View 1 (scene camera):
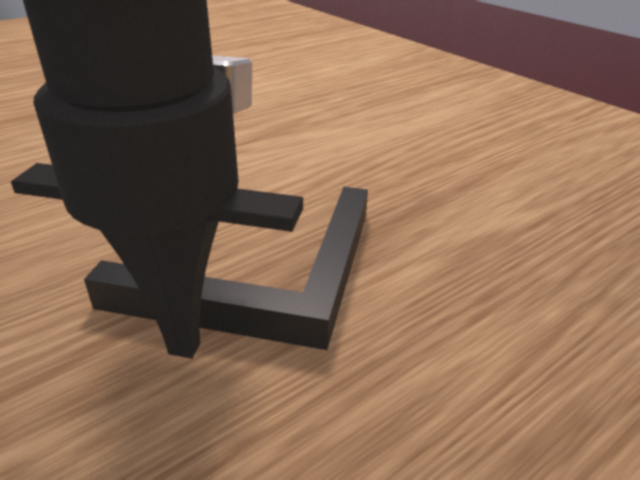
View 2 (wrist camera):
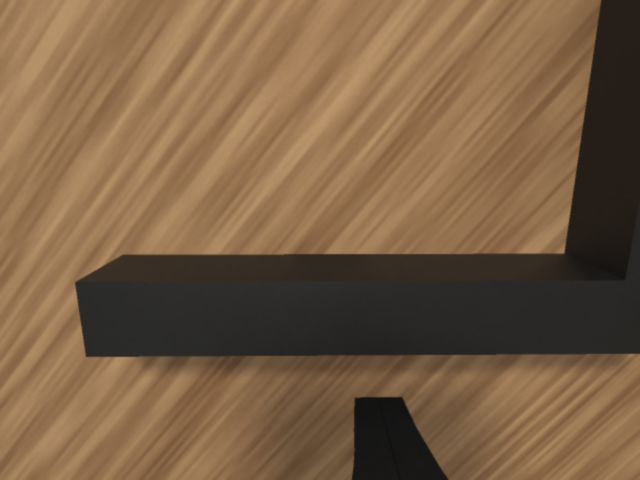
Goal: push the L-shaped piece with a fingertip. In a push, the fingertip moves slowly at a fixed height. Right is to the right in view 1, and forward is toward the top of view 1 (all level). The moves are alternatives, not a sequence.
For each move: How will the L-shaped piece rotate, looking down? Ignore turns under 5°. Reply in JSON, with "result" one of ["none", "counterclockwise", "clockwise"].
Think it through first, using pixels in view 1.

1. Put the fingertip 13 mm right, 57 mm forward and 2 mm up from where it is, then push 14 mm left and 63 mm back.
Center of mass: [273, 276]
Path: [228, 273] to [180, 357]
Looking along the push, its line passes 26 mm right of the center of mass.
Pushing on the right turns it counterclockwise.
Answer: {"result": "counterclockwise"}

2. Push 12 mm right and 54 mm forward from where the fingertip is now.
Center of mass: [273, 276]
Path: [184, 351] to [226, 279]
Looking along the push, its line passes 26 mm left of the center of mass.
Pushing on the left turns it clockwise.
Answer: {"result": "clockwise"}
